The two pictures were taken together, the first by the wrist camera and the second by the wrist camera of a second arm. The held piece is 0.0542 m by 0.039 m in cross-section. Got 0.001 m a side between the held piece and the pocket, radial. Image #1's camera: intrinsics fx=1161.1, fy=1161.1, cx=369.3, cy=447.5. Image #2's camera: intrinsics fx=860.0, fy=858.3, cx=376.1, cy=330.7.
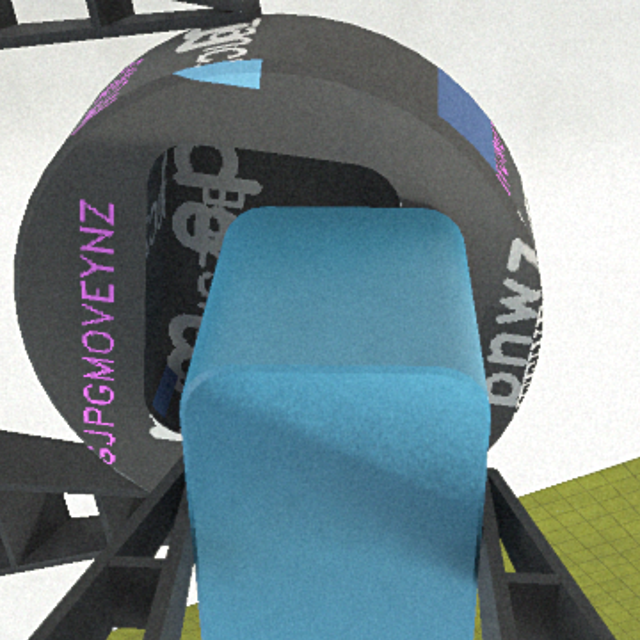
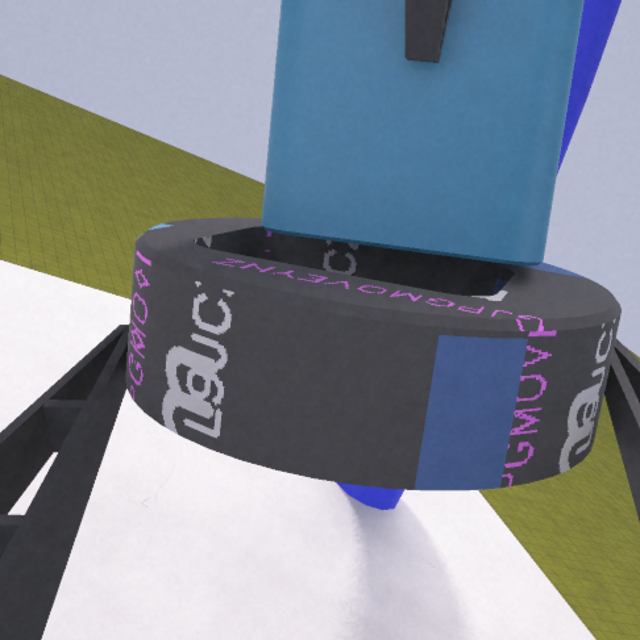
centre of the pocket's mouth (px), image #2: (361, 256)
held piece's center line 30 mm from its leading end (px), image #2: (425, 90)
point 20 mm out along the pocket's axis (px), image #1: (250, 372)
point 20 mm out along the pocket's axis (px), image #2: (375, 150)
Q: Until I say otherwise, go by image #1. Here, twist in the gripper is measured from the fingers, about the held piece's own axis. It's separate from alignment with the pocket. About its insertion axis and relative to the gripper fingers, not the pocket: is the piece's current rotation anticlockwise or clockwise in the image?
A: anticlockwise
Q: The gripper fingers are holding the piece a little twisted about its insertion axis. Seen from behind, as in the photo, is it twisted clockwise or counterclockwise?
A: Counterclockwise
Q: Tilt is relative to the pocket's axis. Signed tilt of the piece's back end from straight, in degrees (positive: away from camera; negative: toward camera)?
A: -2°
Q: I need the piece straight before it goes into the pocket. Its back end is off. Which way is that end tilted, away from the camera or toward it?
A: Toward the camera.
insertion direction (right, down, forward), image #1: [0.05, -0.58, 0.82]
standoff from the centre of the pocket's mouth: 2 mm
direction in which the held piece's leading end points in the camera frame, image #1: [0.00, -0.56, 0.83]
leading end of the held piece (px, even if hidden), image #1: (344, 355)
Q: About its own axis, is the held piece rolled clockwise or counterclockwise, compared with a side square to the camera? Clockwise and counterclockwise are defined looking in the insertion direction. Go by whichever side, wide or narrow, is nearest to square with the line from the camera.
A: counterclockwise
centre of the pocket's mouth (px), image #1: (265, 311)
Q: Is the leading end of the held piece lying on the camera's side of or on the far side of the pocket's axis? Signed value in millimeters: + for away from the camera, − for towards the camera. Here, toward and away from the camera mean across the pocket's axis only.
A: 4
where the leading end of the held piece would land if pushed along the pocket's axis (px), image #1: (345, 348)
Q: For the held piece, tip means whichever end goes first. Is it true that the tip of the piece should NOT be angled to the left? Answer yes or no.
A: yes
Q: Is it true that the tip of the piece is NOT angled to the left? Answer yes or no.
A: no
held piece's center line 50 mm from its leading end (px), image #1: (336, 535)
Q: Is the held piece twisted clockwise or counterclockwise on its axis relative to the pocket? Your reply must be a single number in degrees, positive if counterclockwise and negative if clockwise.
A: 7
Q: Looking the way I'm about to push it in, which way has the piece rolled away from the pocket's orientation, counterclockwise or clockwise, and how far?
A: Counterclockwise, 7°.
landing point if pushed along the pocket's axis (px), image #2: (405, 252)
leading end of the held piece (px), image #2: (407, 241)
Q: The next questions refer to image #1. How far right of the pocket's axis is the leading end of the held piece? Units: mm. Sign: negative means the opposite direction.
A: 15
